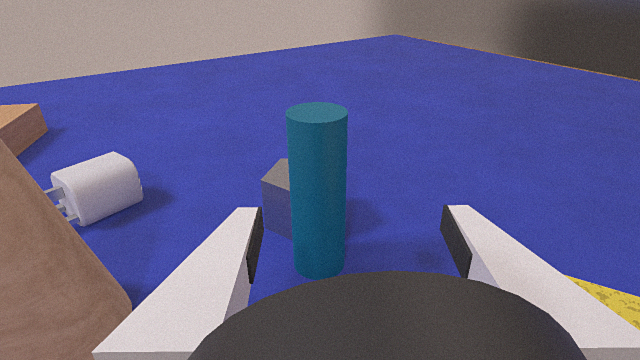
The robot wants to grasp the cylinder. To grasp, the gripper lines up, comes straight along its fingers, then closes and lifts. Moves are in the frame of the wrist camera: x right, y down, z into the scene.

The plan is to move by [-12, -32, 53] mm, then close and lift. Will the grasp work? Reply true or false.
false

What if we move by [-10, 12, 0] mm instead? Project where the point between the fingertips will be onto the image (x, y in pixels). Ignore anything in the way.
[321, 251]

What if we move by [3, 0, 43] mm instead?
[351, 208]

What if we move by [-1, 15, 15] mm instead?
[345, 254]
